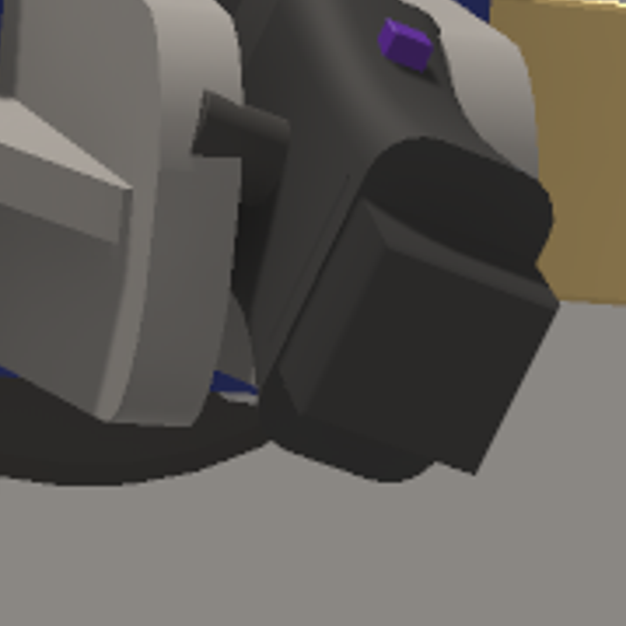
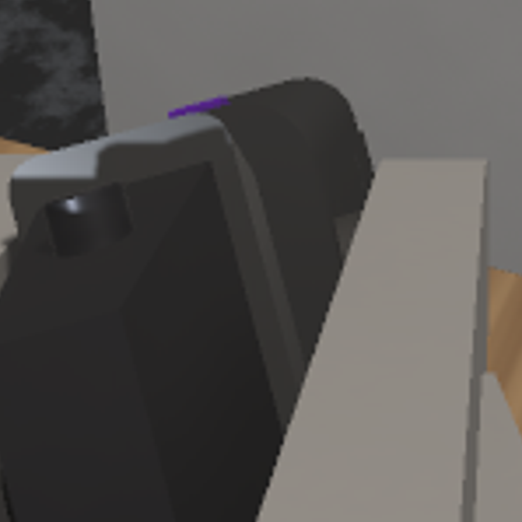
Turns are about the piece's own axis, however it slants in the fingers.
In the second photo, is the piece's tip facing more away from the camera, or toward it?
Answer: Away
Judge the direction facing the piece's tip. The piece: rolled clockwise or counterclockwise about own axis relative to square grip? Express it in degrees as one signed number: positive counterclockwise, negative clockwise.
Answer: -17
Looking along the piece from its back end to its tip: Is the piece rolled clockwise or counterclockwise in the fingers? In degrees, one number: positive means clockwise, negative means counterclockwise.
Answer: -17
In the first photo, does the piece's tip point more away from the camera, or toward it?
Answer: Toward
